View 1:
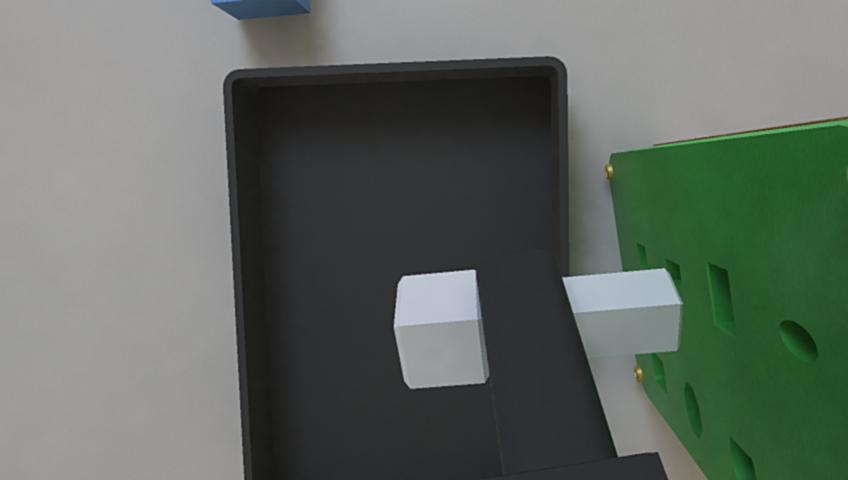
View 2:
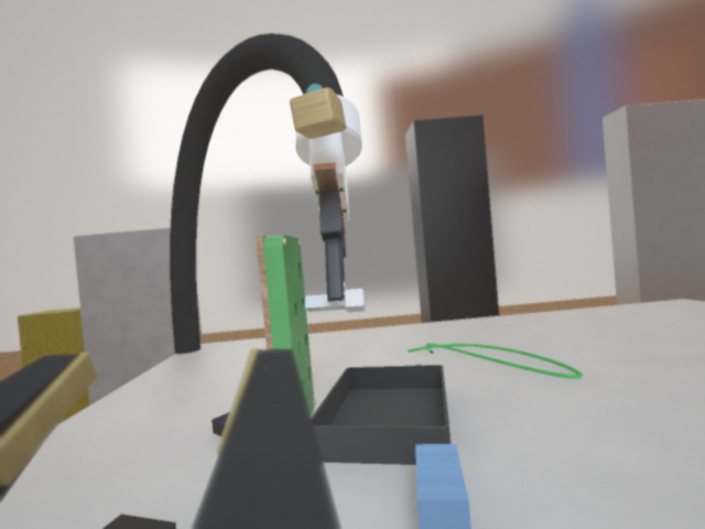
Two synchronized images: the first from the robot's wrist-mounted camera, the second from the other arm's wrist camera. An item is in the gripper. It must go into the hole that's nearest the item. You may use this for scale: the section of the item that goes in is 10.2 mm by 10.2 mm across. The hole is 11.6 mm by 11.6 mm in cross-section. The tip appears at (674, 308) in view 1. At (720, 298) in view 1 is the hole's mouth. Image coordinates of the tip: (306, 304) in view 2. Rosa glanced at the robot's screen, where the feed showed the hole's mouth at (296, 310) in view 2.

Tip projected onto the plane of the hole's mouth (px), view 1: (728, 300)
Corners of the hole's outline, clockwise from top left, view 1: (706, 262), (727, 271), (735, 337), (714, 323)
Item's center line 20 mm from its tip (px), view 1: (558, 318)
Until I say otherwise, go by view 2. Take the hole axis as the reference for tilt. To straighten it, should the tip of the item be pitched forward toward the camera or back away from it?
The tip should be pitched forward toward the camera.
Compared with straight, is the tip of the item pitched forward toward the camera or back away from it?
The tip is pitched back away from the camera.
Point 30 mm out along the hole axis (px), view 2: (331, 307)
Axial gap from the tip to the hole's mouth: 9.2 mm
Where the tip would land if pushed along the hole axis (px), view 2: (295, 304)
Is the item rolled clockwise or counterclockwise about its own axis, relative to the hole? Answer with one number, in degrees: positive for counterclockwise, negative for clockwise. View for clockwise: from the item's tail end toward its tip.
-27.1
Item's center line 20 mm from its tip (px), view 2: (330, 302)
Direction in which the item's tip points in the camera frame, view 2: [-0.99, 0.08, 0.14]
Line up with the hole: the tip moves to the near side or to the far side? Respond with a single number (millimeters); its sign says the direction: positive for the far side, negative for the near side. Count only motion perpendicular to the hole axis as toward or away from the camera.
0.9
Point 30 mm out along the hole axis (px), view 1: (552, 323)
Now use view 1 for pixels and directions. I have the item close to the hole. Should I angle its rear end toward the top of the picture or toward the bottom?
Bottom
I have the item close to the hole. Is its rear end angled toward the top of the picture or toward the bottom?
Top
